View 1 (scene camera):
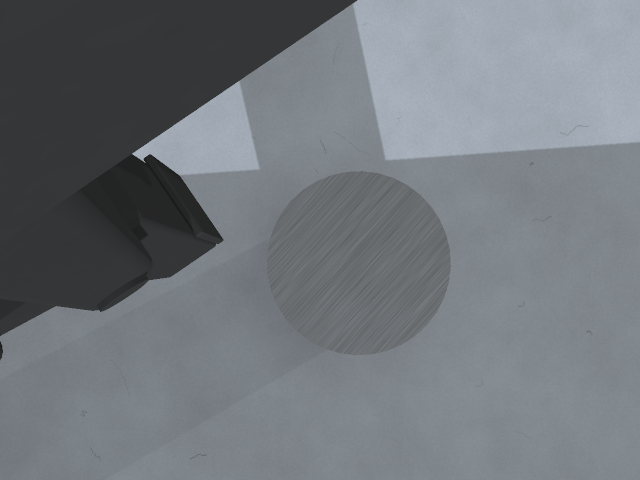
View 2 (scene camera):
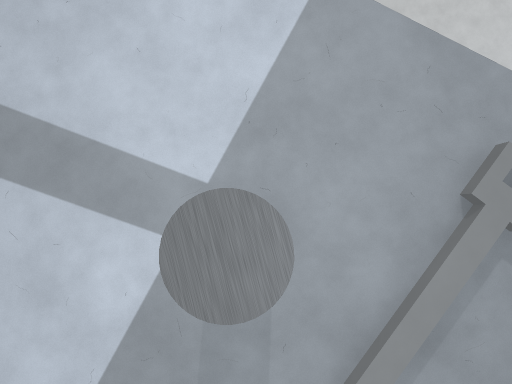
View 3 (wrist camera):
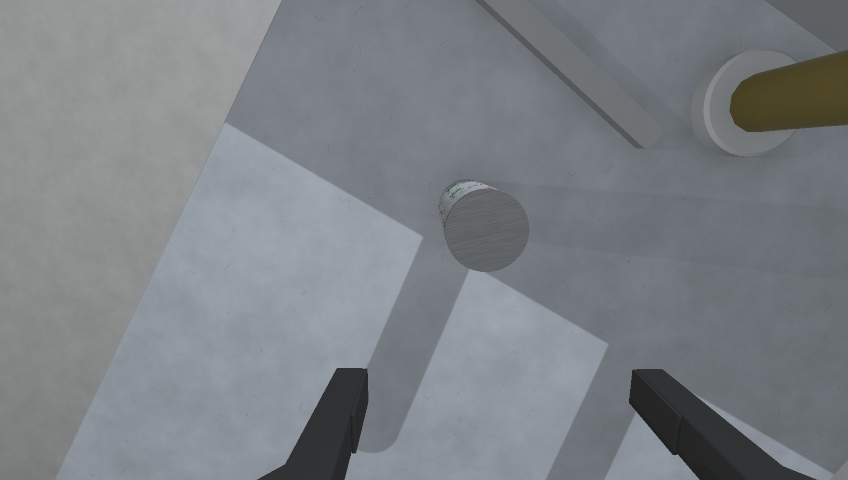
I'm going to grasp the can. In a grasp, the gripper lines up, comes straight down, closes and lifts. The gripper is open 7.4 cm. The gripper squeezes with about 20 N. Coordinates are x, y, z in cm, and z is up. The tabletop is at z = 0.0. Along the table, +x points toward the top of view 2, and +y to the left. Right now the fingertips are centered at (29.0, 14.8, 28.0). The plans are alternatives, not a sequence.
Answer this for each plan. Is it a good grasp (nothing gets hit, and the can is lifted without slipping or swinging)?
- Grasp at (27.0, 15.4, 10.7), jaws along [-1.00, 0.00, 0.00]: No.
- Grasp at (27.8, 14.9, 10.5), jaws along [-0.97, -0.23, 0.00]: No.
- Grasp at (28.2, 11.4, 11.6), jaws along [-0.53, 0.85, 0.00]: No.
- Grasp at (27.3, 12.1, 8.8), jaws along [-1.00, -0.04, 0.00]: Yes.
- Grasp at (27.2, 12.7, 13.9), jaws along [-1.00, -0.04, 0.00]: No.
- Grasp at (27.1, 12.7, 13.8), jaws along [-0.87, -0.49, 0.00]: No.
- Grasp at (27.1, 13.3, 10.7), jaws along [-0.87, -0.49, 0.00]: Yes.
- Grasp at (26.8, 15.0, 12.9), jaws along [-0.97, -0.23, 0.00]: No.
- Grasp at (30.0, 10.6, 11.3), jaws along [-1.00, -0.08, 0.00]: No.
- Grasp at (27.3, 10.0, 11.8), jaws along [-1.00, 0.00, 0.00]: No.
